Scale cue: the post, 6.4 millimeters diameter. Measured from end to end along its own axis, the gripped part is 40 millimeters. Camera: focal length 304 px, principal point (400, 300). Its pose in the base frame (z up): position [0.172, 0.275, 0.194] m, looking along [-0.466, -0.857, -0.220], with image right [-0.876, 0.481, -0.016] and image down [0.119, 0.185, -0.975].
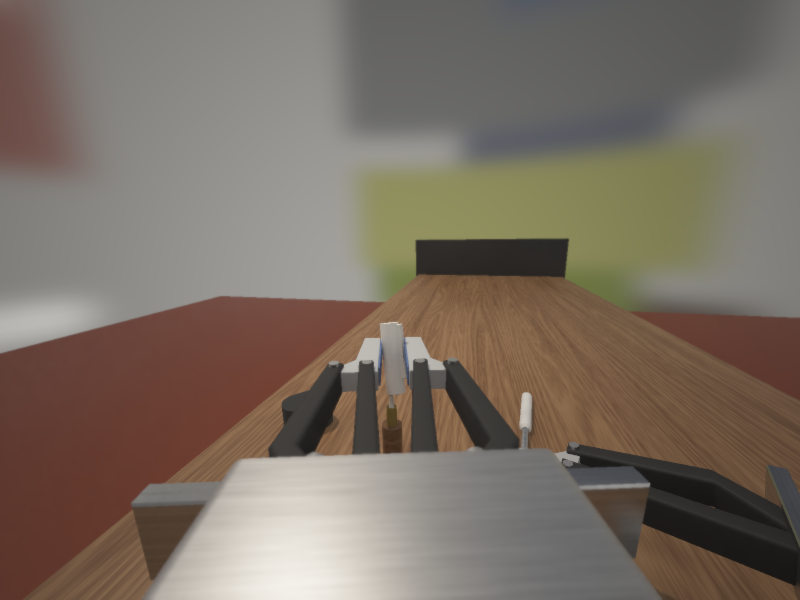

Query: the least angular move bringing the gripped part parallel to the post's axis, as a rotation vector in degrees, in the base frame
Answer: [-15, 3, 0]

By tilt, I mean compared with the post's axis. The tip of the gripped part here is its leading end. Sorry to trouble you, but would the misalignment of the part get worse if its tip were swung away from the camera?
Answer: No

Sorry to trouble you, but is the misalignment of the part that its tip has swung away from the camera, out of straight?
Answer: No

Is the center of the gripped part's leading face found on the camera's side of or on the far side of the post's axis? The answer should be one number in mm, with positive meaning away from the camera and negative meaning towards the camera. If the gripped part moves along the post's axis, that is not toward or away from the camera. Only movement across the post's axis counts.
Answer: 0.1

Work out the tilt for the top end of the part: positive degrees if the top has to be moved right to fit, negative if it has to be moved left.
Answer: +5°

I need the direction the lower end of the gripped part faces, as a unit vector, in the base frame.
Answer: [0.05, 0.26, -0.96]

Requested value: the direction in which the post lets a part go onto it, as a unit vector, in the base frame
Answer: [0.00, 0.00, -1.00]

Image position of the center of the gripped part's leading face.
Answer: (396, 392)

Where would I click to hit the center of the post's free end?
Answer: (391, 395)

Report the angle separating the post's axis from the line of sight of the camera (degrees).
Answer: 60

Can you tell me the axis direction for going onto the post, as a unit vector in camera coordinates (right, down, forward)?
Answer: [0.02, 0.98, 0.22]

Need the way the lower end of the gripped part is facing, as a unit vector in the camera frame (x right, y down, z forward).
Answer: [0.10, 0.99, -0.04]

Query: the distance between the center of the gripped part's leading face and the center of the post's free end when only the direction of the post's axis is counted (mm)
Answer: 1.5

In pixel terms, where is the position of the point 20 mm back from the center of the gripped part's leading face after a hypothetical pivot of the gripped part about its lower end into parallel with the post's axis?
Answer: (395, 359)

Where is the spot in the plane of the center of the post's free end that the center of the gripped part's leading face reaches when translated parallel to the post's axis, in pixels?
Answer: (396, 394)

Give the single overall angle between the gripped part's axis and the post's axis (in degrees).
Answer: 15
